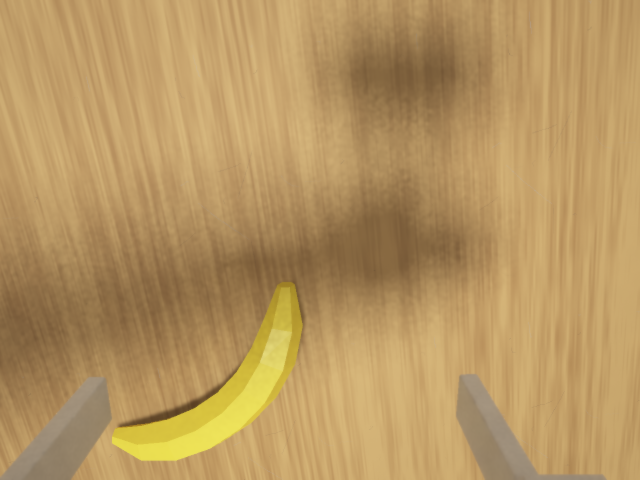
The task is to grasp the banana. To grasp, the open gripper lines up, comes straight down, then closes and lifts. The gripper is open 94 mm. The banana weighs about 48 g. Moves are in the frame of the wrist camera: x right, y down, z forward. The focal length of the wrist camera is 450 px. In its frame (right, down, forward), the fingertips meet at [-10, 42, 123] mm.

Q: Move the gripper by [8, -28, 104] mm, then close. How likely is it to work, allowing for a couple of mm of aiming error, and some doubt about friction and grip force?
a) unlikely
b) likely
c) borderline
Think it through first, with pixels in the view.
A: Open fingertips: [222, 268] and [409, 267]
Their height above the table: 12 mm
Way in: clear.
Between the pads: nothing. They close 11 mm to the side of it.
Answer: a
